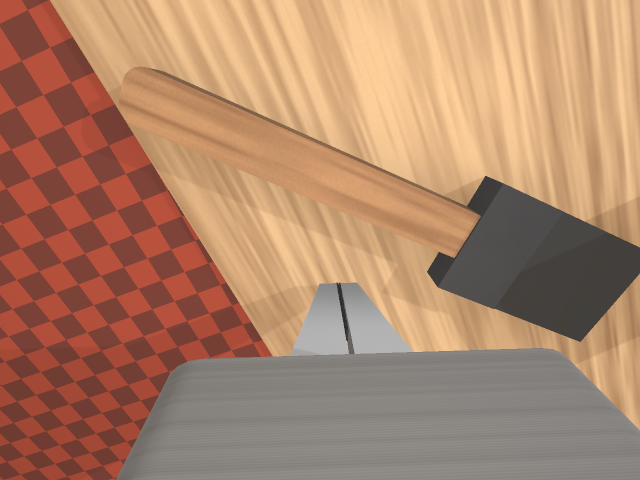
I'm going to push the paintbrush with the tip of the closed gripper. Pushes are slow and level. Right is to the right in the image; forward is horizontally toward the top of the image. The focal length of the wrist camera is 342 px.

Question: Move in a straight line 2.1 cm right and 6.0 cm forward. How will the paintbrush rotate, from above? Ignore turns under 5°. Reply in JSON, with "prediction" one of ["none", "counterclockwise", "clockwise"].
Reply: {"prediction": "clockwise"}

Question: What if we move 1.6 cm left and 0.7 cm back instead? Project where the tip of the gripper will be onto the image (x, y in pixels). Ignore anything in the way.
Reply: [299, 301]

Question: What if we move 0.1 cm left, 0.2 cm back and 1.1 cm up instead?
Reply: [337, 306]

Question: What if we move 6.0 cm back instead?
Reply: [335, 397]

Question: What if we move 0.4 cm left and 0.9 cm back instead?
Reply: [327, 305]
